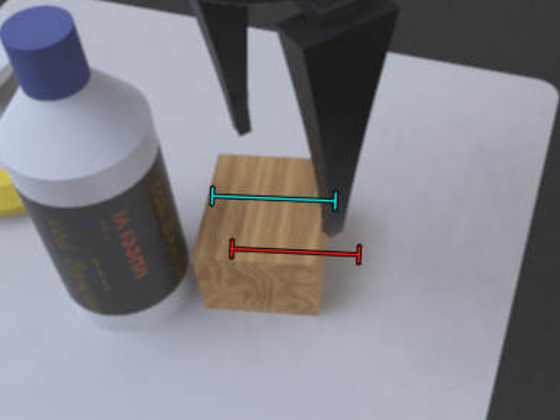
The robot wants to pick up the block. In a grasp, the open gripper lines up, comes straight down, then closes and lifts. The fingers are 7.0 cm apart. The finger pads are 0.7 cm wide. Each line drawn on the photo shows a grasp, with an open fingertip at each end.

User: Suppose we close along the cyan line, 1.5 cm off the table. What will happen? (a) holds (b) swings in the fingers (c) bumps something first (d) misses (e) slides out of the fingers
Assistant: a
